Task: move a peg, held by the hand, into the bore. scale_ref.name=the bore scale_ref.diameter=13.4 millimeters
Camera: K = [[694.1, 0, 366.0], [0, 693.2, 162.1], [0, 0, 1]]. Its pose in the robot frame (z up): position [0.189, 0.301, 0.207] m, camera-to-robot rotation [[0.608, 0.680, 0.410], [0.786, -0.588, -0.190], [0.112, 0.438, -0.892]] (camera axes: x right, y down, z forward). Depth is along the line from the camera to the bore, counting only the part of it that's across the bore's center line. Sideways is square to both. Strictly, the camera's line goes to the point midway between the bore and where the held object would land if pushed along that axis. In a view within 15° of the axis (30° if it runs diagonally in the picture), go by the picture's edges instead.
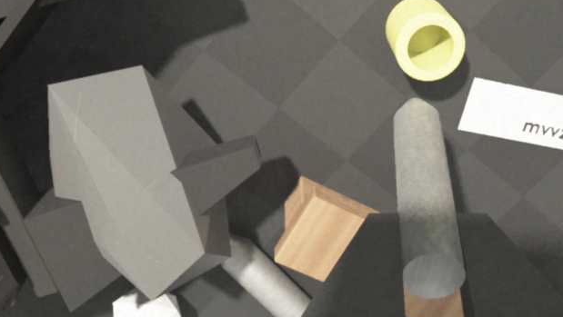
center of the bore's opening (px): [430, 47]
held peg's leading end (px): [415, 107]
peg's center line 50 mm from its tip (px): [428, 225]
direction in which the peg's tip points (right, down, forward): [0.00, -0.59, 0.81]
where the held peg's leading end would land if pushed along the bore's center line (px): [410, 97]
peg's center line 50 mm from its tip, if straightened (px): [455, 192]
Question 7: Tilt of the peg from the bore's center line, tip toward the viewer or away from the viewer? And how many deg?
toward, 5°
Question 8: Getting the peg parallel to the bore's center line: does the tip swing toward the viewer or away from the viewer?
away
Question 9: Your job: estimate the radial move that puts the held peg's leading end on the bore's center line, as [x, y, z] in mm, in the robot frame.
[-8.2, 13.1, 0.0]
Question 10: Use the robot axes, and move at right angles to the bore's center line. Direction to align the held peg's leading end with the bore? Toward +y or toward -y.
+y
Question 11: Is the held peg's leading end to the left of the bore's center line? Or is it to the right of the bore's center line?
left
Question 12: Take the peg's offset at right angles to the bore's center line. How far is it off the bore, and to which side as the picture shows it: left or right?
12 mm to the left
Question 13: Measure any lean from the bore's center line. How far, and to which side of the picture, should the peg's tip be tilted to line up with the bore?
10° to the left
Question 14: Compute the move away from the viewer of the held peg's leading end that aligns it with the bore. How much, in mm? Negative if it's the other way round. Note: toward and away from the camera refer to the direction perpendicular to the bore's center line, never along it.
-10
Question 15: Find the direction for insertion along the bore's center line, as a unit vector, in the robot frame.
[0.00, 0.00, -1.00]
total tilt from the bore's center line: 12°
